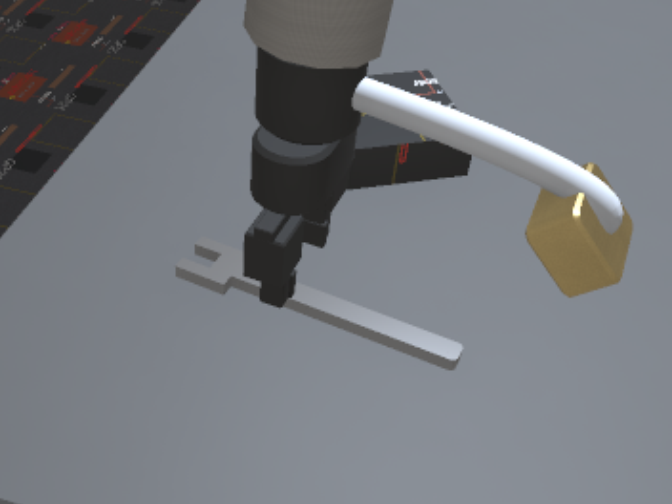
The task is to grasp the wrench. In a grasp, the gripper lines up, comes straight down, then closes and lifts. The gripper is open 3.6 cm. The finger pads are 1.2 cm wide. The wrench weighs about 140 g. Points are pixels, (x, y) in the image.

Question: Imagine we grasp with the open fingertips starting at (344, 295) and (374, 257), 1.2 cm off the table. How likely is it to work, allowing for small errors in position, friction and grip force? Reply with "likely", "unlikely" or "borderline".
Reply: unlikely
